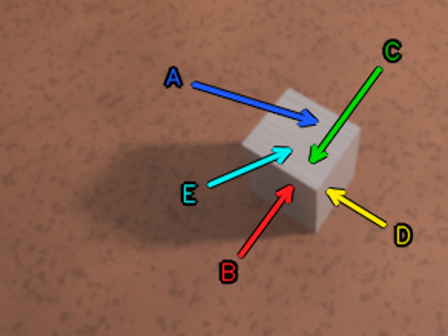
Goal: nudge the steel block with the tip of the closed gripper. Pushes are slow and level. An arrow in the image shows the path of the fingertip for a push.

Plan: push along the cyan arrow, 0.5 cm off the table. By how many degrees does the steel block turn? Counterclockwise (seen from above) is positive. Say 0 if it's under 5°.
-37
